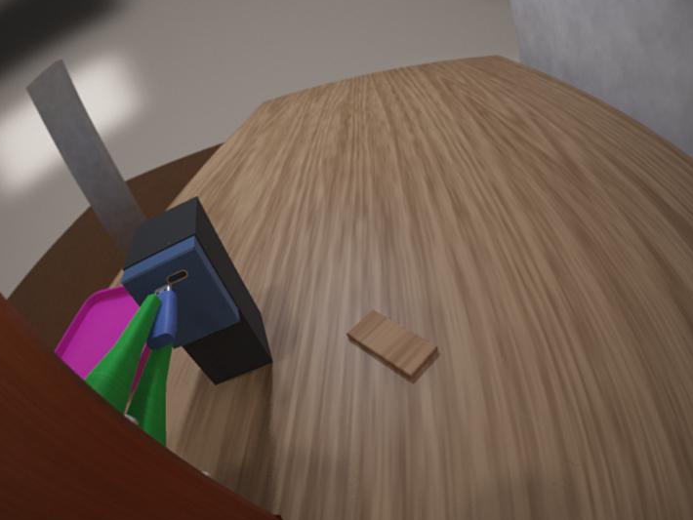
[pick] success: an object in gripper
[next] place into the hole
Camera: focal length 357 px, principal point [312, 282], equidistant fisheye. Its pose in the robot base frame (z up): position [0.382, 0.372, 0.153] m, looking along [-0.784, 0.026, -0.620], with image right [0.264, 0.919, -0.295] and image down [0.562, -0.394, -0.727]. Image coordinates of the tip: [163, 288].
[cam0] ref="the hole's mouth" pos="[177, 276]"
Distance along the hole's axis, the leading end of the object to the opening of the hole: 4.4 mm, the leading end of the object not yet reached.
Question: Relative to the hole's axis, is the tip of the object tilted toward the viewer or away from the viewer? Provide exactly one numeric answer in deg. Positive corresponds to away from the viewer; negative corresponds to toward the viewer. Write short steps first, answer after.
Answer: If it were straight, the object would be seen about 35° from end-on
It's seen about 38° from end-on
Its back end leans 38 - 35 = 3° away from the viewer, so its tip points toward the viewer
=> -3

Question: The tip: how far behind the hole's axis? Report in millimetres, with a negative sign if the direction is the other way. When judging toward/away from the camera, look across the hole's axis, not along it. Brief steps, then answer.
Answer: Tip at [163, 288], hole at [177, 276]
Gap along the axis ≈ 4.4 mm
Pushed straight in, it lands at [164, 282]
Its miss has a component of 7.2 px away from the viewer
Scale that way ≈ 1.97 px/mm
Offset = 7.2 / 1.97 = 3.7 mm
=> 3.7

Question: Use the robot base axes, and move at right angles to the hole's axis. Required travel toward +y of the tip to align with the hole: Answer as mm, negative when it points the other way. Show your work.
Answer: Move to the right ≈ 5.4 mm, along [0.00, 0.81, -0.59]
Move away from the viewer ≈ -3.7 mm, along [0.00, -0.59, -0.81]
y: 5.4 × 0.81 + -3.7 × -0.59 = 6.6 mm
=> 6.6

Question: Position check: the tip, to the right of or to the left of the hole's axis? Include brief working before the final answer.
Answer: Tip at [163, 288], hole at [177, 276]
Gap along the axis ≈ 4.4 mm
Pushed straight in, it lands at [164, 282]
Its miss has a component of 12.4 px to the left
Scale that way ≈ 2.31 px/mm
Offset = 12.4 / 2.31 = 5.4 mm
=> Left

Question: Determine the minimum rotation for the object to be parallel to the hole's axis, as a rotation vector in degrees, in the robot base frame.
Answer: [0, -3, 0]

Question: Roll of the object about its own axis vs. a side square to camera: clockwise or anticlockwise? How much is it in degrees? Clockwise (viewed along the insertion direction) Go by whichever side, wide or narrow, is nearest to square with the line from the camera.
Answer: 36° anticlockwise

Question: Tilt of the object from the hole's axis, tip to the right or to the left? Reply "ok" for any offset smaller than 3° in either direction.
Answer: ok

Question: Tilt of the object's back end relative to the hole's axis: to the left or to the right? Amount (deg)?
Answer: 1° right

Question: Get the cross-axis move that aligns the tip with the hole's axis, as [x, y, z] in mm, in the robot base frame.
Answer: [0.0, 6.5, -0.2]

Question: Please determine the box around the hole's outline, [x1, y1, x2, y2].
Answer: [167, 271, 186, 282]

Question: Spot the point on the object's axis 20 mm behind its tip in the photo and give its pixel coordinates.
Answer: [160, 321]

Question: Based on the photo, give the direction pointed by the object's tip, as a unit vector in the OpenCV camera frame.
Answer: [-0.27, -0.59, 0.76]

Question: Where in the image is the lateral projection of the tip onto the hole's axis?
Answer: [176, 282]
